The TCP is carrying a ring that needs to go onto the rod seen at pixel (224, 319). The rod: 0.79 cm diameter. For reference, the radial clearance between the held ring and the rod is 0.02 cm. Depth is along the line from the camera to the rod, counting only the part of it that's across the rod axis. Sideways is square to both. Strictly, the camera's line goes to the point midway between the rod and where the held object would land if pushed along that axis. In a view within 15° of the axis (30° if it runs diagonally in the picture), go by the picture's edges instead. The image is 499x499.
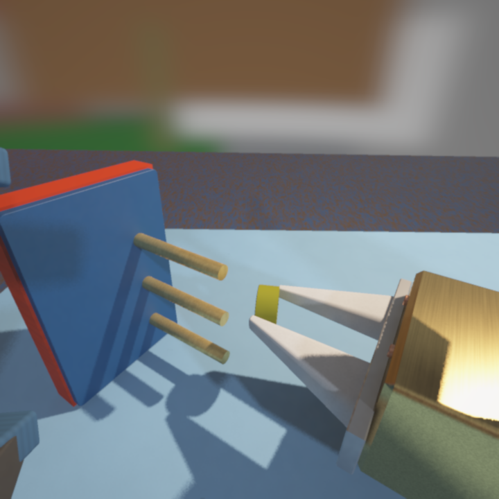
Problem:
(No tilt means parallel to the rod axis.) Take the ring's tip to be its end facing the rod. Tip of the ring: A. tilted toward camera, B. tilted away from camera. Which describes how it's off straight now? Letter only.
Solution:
A

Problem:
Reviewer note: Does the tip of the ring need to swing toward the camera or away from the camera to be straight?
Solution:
The tip needs to swing 16° away from the camera.

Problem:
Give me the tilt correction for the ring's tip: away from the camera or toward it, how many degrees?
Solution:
Away from the camera, 16°

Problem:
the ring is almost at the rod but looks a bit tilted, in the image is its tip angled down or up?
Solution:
its tip is angled down.

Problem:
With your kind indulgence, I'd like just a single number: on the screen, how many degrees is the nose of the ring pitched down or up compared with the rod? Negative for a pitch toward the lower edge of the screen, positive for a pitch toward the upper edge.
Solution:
-17°

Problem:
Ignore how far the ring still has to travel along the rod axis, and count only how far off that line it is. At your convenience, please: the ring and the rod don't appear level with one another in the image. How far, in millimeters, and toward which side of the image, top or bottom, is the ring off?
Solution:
Toward the top, 12.9 mm

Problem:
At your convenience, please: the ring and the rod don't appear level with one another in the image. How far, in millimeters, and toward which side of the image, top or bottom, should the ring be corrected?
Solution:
Toward the bottom, 12.9 mm

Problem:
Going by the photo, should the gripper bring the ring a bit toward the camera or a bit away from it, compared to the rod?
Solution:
A bit toward the camera, 6.9 mm.

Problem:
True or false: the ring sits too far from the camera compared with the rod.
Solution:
True

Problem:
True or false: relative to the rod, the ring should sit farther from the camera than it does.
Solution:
False
